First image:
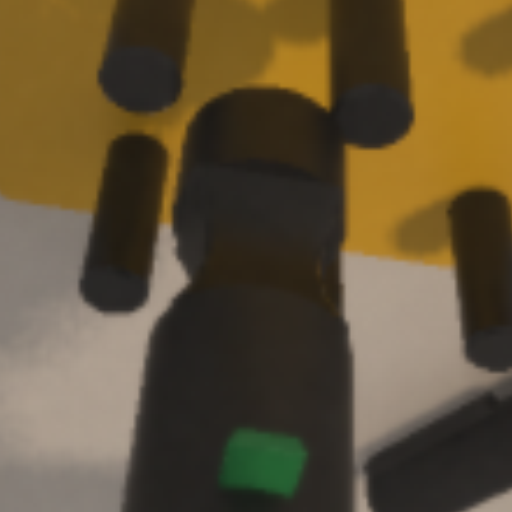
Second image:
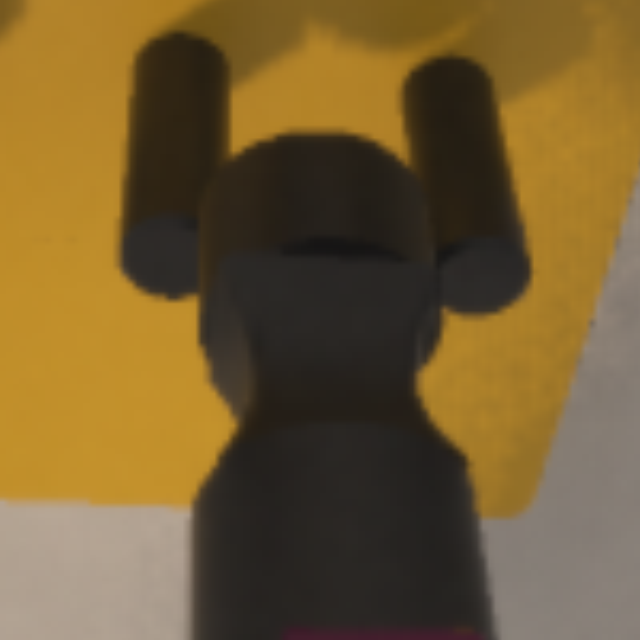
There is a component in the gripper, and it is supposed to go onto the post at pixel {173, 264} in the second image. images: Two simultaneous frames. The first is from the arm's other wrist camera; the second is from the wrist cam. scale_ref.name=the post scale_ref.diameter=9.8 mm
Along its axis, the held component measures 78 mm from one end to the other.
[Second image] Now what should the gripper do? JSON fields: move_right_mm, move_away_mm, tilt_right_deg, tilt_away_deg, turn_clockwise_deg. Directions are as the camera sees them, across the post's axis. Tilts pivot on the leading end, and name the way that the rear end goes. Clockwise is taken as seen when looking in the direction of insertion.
{"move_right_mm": -12.0, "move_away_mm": 5.4, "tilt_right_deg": 0, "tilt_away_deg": -1, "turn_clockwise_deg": 0}

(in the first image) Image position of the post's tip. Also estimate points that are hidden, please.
[371, 122]

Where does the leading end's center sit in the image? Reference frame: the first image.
[264, 150]

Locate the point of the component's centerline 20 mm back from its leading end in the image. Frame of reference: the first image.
[255, 269]

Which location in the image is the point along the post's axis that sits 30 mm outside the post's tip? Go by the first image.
[380, 318]

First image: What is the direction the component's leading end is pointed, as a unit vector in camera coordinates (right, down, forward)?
[0.08, -0.66, 0.74]

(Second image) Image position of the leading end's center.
[313, 218]

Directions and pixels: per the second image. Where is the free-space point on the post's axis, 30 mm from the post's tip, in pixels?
[163, 535]

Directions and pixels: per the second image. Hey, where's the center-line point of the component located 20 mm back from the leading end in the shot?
[325, 391]

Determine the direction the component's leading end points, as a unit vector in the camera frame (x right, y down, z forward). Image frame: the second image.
[-0.08, -0.70, 0.71]

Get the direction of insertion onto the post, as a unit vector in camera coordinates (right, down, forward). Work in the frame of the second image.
[-0.07, -0.68, 0.73]

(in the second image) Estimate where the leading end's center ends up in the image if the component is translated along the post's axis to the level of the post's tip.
[313, 215]

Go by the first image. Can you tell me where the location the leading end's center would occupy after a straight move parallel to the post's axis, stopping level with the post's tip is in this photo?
[264, 148]
